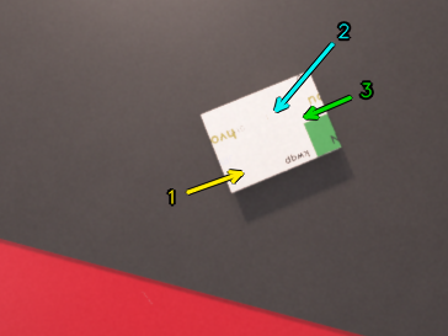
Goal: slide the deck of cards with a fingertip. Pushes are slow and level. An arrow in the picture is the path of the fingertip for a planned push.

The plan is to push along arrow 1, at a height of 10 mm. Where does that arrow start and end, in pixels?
From (188, 192) to (240, 173)

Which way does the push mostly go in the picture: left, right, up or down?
right

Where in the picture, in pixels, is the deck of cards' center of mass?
(271, 132)

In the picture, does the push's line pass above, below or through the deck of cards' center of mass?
Below it

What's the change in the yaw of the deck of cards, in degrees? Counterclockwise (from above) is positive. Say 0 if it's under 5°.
11
